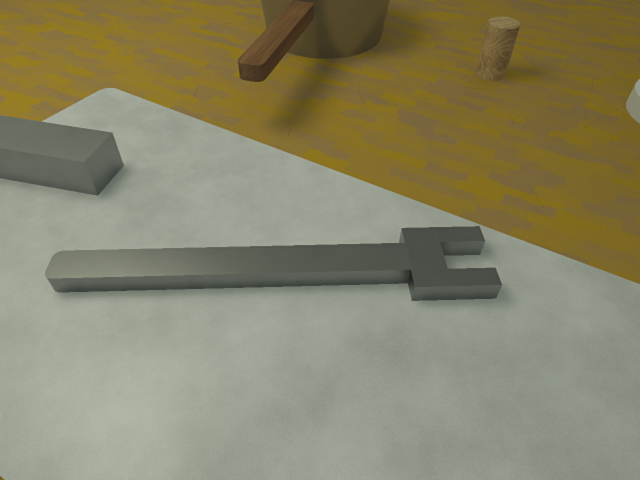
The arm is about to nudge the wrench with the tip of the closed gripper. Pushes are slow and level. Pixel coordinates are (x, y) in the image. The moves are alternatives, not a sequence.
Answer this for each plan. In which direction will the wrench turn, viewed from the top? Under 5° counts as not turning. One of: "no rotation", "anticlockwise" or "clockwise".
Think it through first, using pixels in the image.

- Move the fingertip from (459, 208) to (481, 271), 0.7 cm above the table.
Center of mass: (293, 265)
Looking along the push, its line passes 11.7 cm left of the center of mass.
Pushing on the left turns it clockwise.
Answer: clockwise

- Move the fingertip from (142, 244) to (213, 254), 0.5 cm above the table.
Center of mass: (293, 265)
The line of the push goes through the center of mass.
That leaves almost no lever to turn it.
Answer: no rotation

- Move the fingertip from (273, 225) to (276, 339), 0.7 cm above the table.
Center of mass: (293, 265)
Looking along the push, its line passes 1.2 cm right of the center of mass.
Pushing on the right turns it counterclockwise.
Answer: anticlockwise

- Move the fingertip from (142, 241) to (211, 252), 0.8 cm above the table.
Center of mass: (293, 265)
Looking along the push, its line passes 0.1 cm right of the center of mass.
That leaves almost no lever to turn it.
Answer: no rotation

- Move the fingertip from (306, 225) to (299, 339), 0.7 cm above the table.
Center of mass: (293, 265)
Looking along the push, its line passes 0.6 cm left of the center of mass.
Pushing on the left turns it clockwise.
Answer: clockwise

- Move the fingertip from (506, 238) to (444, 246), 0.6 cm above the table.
Center of mass: (293, 265)
The line of the push goes through the center of mass.
That leaves almost no lever to turn it.
Answer: no rotation
